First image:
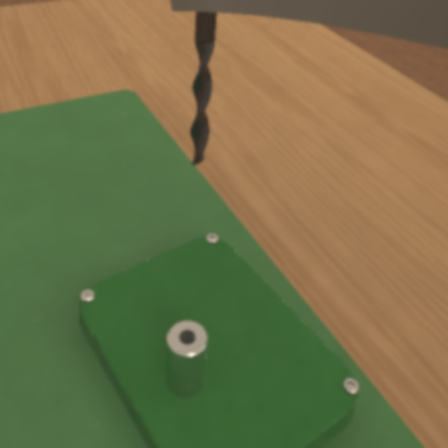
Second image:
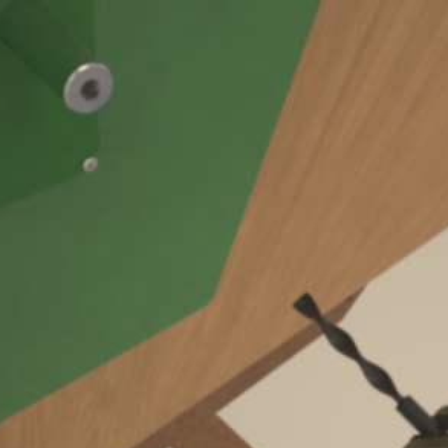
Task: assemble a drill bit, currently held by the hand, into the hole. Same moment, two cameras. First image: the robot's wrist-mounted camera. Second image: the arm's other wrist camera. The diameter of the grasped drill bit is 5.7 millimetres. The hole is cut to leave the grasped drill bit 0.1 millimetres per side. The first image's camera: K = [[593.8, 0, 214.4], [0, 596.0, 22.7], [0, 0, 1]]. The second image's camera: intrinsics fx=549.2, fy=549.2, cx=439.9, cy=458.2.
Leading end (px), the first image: [198, 160]
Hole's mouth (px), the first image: [187, 337]
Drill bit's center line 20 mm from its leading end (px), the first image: [201, 100]
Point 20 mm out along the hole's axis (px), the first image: [190, 292]
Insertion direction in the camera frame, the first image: [-0.06, 0.92, 0.38]
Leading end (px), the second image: [299, 299]
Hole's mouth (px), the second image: [90, 90]
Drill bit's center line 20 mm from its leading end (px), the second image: [353, 353]
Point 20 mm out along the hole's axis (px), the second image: [152, 152]
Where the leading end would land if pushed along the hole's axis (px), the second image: [90, 90]
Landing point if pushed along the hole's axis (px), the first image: [187, 337]
